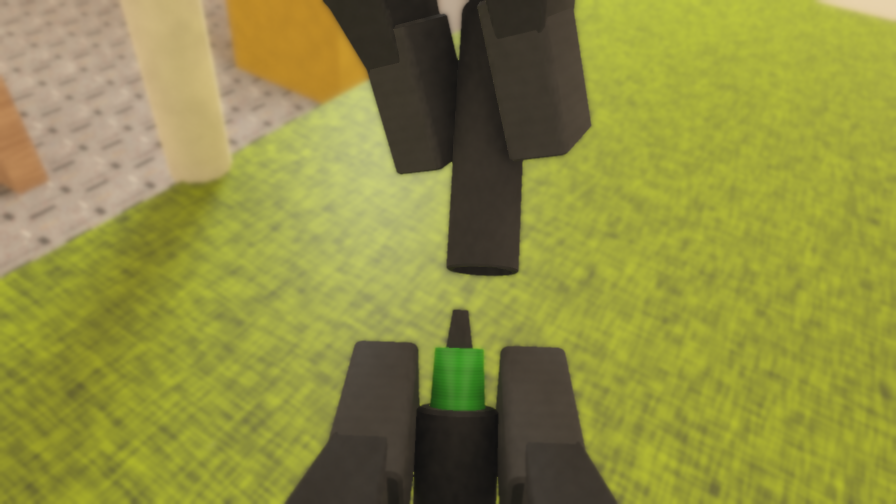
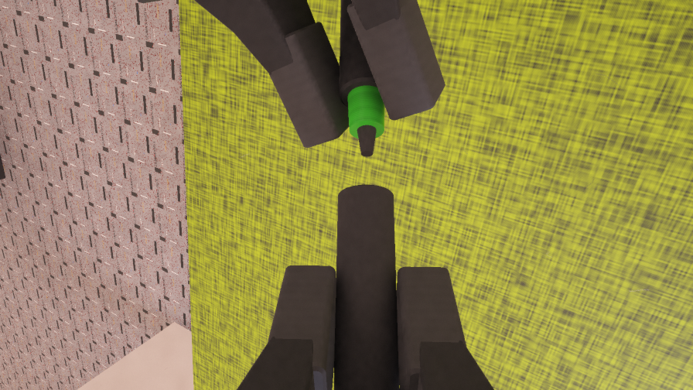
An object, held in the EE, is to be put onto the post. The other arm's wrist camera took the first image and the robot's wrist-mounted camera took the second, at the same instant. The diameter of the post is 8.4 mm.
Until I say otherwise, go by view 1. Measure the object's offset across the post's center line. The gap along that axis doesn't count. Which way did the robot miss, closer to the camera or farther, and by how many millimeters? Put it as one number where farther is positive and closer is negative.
+5.5 mm
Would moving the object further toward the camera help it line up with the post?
Yes
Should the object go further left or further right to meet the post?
left
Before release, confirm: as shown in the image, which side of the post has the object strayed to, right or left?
Right
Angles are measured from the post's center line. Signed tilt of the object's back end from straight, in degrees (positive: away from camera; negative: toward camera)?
+2°
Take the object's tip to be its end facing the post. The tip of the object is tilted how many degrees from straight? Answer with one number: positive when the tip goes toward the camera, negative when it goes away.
+2°
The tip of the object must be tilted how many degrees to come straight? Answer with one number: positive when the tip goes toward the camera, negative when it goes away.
-2°
